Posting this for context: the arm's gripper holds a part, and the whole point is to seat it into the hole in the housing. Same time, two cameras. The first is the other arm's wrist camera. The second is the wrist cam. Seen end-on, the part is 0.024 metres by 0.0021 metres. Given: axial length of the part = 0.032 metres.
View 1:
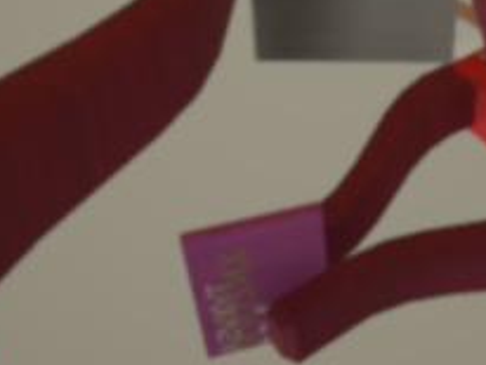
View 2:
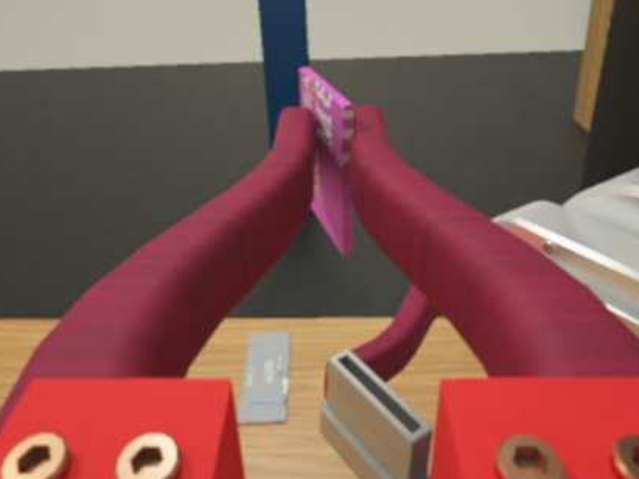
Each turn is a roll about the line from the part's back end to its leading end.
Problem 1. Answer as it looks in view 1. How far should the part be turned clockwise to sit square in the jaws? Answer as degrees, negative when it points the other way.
-20

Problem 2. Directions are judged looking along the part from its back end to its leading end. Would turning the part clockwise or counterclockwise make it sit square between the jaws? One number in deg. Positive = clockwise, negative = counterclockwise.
20

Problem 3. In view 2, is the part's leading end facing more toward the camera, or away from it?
Away
